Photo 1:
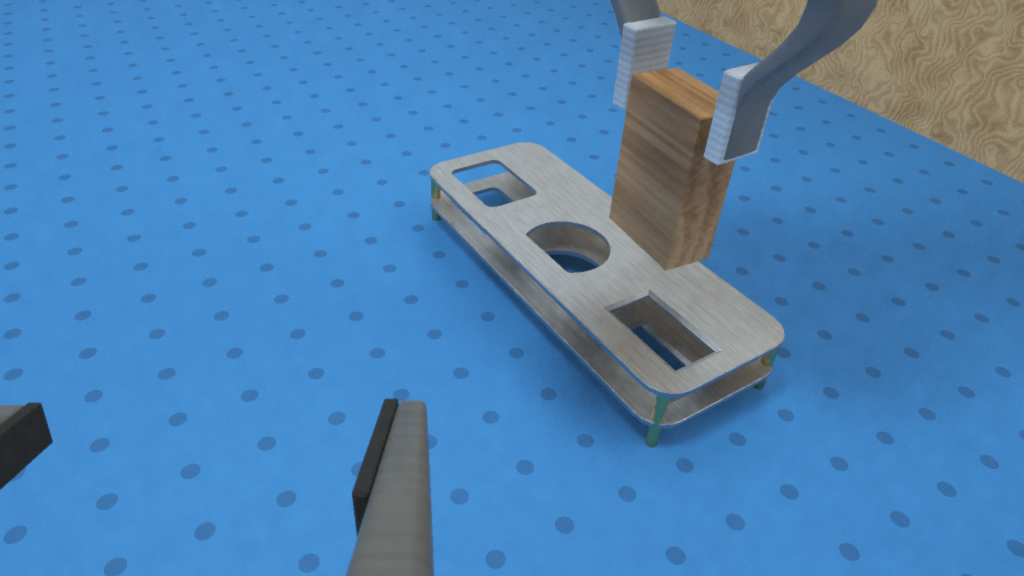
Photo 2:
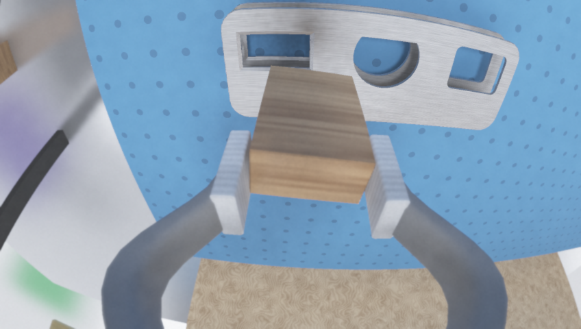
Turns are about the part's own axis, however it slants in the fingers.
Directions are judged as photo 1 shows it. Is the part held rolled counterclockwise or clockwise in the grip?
Clockwise
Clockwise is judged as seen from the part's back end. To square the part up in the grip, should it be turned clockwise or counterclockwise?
Counterclockwise
